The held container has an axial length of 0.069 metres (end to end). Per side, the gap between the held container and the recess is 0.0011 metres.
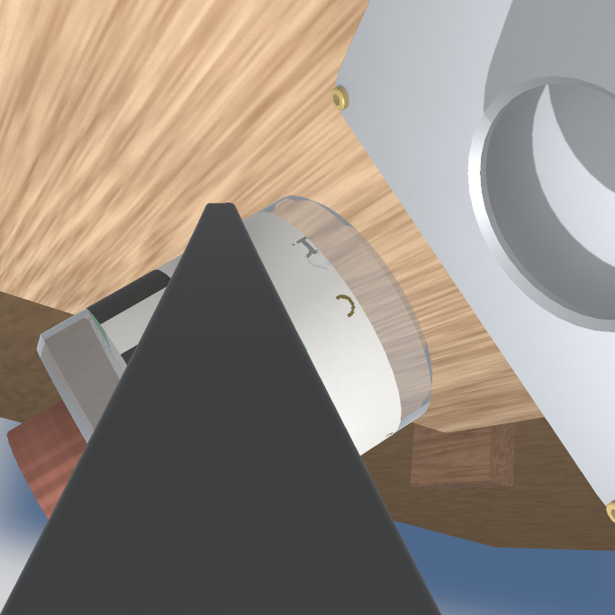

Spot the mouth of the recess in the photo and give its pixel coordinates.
(565, 210)

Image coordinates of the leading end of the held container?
(351, 303)

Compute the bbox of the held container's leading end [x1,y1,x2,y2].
[285, 200, 431, 403]

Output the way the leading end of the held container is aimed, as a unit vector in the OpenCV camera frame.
[0.85, -0.50, 0.16]

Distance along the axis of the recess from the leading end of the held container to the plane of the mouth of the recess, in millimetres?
51.2 mm

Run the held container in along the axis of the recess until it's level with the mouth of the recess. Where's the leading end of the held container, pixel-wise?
(550, 206)

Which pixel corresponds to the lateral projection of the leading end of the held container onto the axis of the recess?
(363, 310)

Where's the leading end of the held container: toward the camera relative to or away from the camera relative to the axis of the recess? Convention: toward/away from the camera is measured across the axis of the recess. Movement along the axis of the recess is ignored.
away

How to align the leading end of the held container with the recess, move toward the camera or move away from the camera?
toward

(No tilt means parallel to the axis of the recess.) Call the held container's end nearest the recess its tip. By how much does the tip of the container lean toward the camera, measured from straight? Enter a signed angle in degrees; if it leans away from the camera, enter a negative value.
4.3°

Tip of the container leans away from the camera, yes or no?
No

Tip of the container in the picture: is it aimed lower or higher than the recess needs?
higher

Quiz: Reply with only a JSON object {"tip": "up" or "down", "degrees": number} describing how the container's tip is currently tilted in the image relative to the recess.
{"tip": "up", "degrees": 4.7}
